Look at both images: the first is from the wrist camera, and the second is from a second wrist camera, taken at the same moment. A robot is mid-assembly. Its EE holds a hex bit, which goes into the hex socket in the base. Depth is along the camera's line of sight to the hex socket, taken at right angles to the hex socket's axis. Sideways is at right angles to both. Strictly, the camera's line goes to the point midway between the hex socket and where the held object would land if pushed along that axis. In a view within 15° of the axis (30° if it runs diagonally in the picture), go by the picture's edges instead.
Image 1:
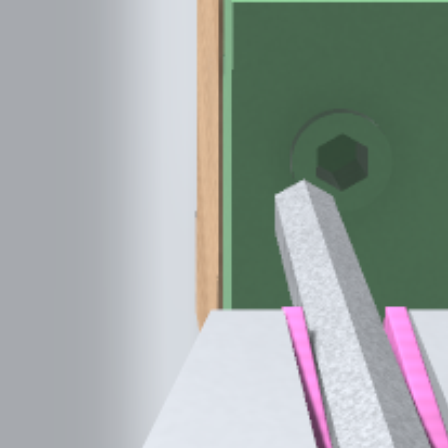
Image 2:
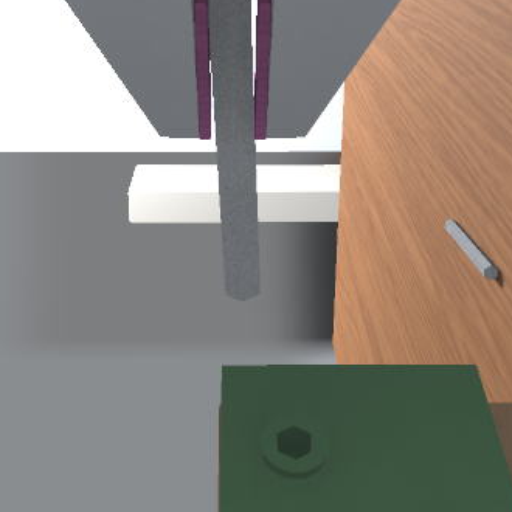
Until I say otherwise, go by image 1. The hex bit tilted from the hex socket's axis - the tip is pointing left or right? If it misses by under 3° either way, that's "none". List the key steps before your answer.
Tip at x=303, y=210
30 mm back along its center line: x=348, y=356
If it were straight, that would be at x=367, y=357
The difference has a component of 16.6 px left
At about 15.33 px/mm, that's 16.6 / 15.33 = 1.1 mm
Its back end leans asin(1.1 / 30) = 2° that way, so its tip points right
=> none

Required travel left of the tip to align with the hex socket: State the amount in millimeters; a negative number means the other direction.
-5.5

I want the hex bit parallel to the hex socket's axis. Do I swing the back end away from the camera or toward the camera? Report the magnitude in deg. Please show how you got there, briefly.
If it were straight, the hex bit would be seen about 20° from end-on
It's seen about 19° from end-on
Its back end leans 20 - 19 = 1° toward the camera, so its tip points away from the camera
=> away, 1°

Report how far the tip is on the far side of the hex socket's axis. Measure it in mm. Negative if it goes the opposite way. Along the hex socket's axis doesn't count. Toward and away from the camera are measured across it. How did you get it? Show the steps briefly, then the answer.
Image 1: tip at x=303, y=210, hex socket at x=342, y=162
Image 2: tip at x=242, y=289, hex socket at x=294, y=442
Let g be the gap along the axis, d the offset away from image 1's camera, and s the offset to the right in image 1
s ≈ -5.5 mm
In image 1 it looks 1.8 mm out along the axis: 0.32 g + 0.95 d + 0.05 s = 1.8
In image 2 it looks 20.0 mm out along the axis: 0.59 g - 0.66 d + 0.46 s = 20.0
Solving: g = 29.5 mm, d = -7.8 mm
=> -7.8

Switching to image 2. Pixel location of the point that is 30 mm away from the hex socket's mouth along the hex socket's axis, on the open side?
x=303, y=307

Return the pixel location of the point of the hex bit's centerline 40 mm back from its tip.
x=231, y=40

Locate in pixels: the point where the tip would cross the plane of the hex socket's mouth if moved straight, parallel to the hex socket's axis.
x=241, y=420

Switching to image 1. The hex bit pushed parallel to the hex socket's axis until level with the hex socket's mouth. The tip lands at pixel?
x=264, y=123

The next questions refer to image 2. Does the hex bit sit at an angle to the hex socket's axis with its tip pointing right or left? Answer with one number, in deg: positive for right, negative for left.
2

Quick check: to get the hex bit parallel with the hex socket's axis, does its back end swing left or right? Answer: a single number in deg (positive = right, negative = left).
2
